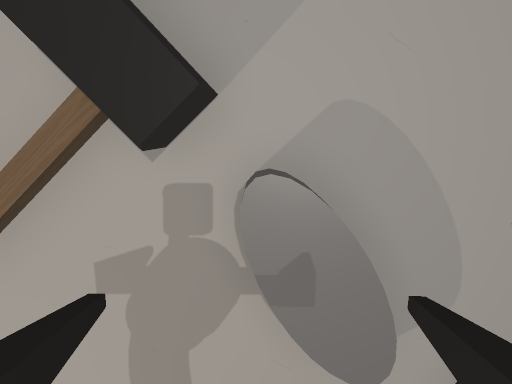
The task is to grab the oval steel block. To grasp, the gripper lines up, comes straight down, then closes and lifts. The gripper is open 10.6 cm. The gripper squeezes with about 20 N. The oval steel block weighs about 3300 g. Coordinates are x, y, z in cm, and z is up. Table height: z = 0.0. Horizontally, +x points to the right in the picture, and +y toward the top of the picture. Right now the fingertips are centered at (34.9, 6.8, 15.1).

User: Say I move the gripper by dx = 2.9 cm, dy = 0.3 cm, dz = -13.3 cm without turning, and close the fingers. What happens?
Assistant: It slips out of the fingers as they lift.
